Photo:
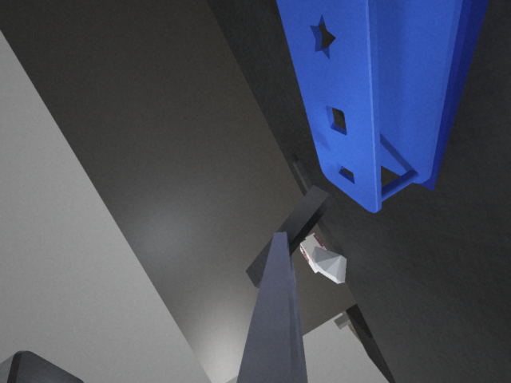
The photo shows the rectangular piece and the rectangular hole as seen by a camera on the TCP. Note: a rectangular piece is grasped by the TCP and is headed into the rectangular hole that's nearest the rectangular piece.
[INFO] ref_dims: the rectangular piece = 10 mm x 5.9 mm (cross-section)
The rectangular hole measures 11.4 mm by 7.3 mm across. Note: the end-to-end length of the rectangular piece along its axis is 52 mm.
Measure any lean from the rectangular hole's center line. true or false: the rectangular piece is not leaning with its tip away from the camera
true
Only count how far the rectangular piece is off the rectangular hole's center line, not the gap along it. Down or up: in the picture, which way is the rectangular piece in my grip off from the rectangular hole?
down
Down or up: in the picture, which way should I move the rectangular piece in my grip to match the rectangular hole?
up
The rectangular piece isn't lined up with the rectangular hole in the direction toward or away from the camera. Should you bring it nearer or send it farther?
Farther
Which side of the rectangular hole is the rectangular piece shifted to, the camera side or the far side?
The camera side, 2.1 mm.
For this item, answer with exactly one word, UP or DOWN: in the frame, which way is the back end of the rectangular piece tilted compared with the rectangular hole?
DOWN
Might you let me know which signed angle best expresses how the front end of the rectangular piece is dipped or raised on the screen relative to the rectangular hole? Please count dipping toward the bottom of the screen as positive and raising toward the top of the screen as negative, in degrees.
-19.6°
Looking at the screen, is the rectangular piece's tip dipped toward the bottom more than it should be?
No
